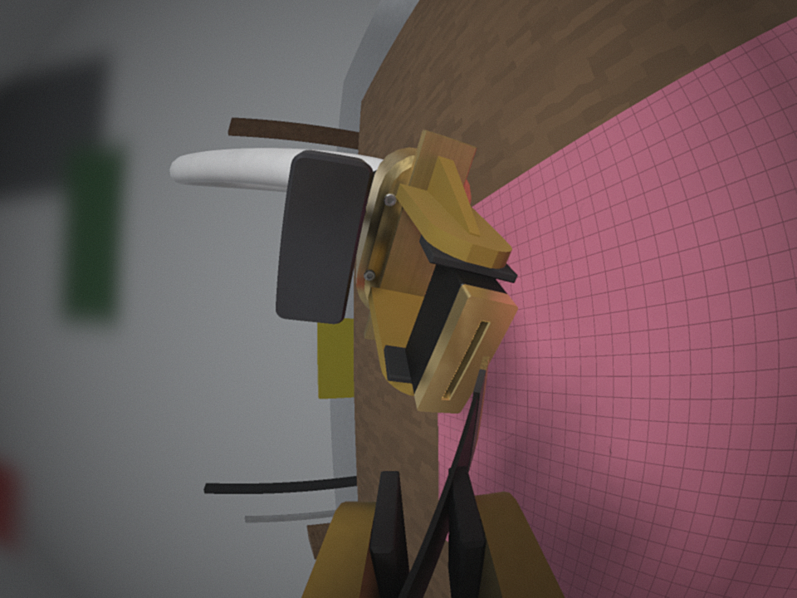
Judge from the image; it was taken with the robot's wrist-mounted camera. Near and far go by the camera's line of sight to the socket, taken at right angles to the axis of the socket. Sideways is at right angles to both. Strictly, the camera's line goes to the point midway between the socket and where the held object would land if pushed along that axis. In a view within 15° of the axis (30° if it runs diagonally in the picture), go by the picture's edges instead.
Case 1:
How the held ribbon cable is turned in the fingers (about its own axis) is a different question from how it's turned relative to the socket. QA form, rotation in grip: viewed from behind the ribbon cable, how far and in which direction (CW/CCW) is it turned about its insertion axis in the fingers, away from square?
2° CW

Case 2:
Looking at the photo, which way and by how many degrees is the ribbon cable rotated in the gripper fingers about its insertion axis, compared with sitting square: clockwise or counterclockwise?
clockwise, 2°

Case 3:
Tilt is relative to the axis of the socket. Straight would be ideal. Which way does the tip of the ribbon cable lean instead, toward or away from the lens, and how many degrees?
Away from the lens, 16°

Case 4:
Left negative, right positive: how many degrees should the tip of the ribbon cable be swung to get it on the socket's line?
-24°

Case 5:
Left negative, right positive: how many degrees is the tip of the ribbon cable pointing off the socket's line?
24°

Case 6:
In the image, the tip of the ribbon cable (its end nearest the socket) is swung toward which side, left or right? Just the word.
right

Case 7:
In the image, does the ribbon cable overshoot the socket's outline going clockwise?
No.

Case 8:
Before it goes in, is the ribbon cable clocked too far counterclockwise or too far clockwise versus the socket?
counterclockwise
